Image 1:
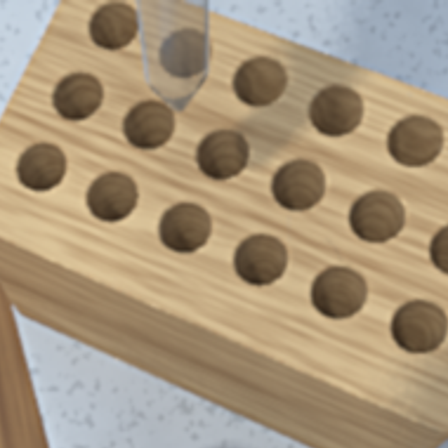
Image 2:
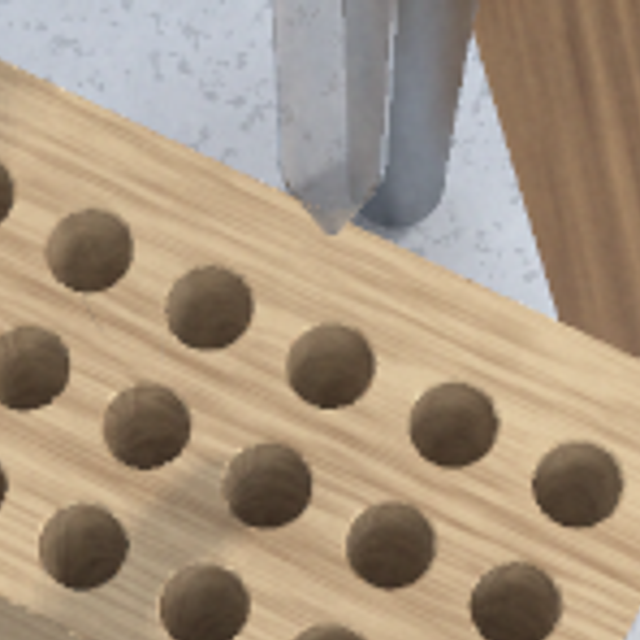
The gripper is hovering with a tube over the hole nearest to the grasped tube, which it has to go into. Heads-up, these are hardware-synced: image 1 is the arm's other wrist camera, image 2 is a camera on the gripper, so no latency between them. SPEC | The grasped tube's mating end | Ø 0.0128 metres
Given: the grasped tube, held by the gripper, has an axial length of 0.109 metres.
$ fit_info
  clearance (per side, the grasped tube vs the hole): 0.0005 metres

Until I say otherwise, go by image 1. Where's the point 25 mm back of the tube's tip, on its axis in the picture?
(173, 16)
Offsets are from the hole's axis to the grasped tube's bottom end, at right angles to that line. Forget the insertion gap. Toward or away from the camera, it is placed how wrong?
Too far away from the camera
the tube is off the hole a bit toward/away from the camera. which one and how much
away, 5.6 mm
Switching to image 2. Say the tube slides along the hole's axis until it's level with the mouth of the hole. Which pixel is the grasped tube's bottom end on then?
(330, 399)
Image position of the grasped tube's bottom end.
(332, 223)
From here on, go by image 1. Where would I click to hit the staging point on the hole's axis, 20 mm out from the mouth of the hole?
(182, 185)
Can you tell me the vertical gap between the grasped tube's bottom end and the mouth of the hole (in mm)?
41.5 mm
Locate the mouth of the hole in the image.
(185, 227)
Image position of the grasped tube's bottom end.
(178, 104)
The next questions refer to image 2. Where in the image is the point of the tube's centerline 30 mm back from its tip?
(333, 33)
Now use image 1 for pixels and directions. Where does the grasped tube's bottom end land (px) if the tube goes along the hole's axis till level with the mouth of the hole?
(185, 206)
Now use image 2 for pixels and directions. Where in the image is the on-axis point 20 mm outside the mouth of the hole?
(330, 285)
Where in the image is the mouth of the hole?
(330, 364)
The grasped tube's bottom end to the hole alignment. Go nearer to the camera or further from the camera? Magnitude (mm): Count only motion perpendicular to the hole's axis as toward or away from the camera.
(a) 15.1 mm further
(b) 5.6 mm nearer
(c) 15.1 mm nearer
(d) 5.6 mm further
d
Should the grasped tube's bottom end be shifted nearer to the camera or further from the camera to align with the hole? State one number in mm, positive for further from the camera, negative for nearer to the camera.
5.6
